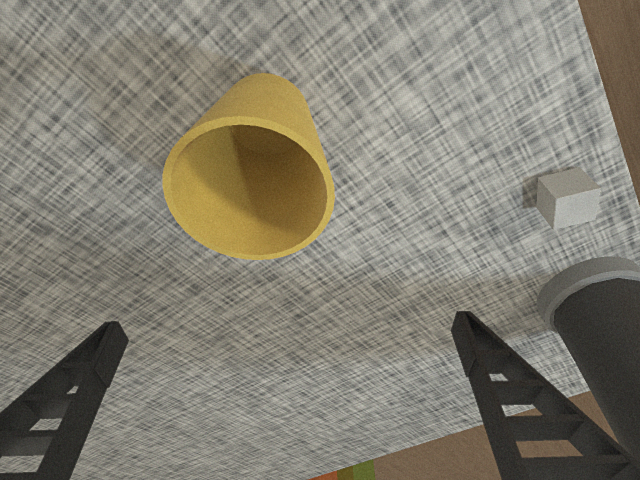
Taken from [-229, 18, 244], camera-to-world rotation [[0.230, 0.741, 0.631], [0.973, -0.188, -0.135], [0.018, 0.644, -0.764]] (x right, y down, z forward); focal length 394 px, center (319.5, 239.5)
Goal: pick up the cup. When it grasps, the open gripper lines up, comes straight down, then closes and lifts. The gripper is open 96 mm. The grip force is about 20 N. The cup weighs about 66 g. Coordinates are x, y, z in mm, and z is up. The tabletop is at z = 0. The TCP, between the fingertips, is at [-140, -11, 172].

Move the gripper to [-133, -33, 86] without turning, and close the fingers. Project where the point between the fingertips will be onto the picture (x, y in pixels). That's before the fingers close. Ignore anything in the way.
[256, 195]

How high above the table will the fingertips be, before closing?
86 mm

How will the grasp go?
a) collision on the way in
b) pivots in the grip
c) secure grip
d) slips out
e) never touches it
c
